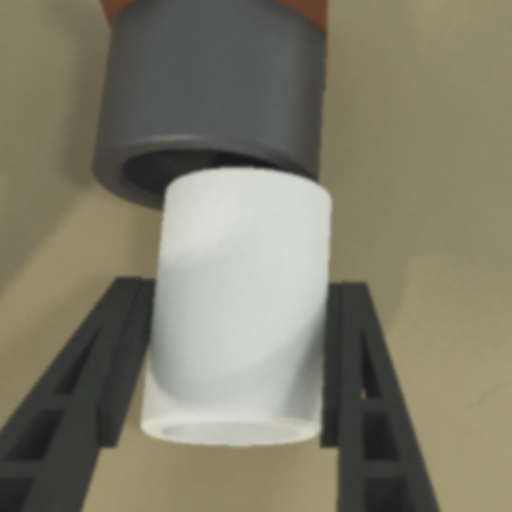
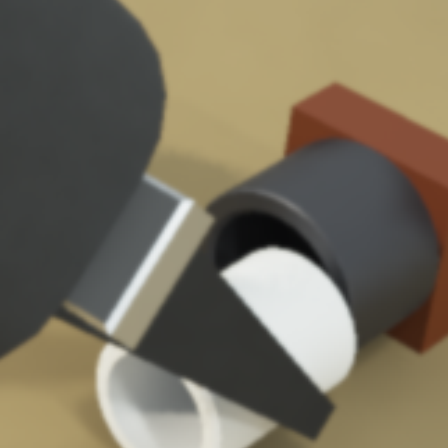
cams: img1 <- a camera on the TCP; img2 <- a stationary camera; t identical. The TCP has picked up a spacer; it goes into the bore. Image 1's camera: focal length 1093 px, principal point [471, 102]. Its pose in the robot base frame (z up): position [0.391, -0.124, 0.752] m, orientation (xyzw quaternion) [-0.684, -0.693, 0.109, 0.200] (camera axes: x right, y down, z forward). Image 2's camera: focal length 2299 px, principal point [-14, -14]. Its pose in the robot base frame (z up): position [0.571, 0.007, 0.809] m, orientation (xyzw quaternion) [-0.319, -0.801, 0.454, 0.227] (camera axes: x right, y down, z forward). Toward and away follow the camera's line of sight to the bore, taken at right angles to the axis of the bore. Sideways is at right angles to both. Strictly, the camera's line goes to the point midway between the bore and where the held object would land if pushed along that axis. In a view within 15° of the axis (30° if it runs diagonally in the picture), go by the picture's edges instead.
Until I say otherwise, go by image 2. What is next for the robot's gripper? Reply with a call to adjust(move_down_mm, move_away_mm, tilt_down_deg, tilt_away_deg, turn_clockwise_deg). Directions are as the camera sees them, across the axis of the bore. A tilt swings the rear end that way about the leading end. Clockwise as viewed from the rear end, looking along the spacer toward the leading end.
adjust(-5.9, 1.3, 0, 0, 0)
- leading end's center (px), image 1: [249, 198]
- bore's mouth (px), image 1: [207, 182]
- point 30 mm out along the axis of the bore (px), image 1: [185, 413]
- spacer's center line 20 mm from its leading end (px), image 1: [238, 346]
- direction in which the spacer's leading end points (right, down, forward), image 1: [-0.01, -0.90, 0.43]
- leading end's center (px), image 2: [292, 319]
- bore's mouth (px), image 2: [269, 284]
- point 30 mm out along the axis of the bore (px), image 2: [134, 370]
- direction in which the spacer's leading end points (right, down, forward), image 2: [0.69, -0.30, 0.65]
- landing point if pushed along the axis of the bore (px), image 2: [297, 316]
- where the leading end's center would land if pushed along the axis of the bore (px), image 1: [250, 190]
